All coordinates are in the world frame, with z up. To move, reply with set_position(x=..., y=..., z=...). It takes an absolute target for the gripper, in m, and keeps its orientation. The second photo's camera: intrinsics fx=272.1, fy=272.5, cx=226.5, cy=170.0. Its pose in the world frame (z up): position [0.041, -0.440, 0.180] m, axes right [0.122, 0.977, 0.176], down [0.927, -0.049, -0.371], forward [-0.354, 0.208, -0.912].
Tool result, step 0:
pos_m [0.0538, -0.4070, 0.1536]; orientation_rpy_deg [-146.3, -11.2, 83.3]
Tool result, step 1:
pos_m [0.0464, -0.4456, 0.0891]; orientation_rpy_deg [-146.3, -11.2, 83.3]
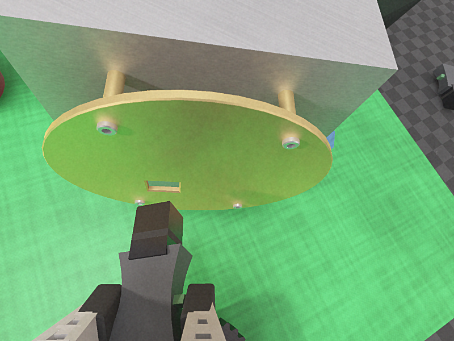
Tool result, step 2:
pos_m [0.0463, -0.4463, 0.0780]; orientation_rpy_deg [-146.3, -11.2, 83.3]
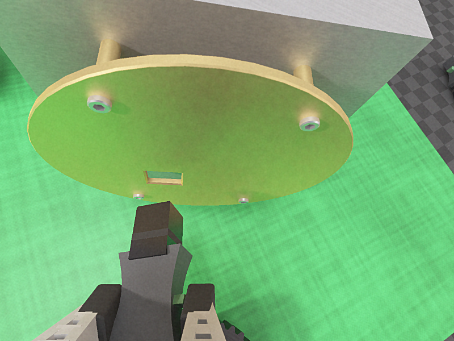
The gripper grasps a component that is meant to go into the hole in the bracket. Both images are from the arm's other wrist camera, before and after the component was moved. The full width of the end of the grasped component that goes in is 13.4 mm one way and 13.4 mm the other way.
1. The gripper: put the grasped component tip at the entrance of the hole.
set_position(x=0.0327, y=-0.4447, z=0.0780)
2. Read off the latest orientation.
[-146.3, -11.2, 83.3]
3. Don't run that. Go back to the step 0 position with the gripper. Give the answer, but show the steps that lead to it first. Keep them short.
Now at [0.0463, -0.4463, 0.0780]
Move by [0.0075, 0.0393, 0.0756]
x: 0.0463 + 0.0075 = 0.0538
y: -0.4463 + 0.0393 = -0.4070
z: 0.0780 + 0.0756 = 0.1536
Answer: set_position(x=0.0538, y=-0.4070, z=0.1536)
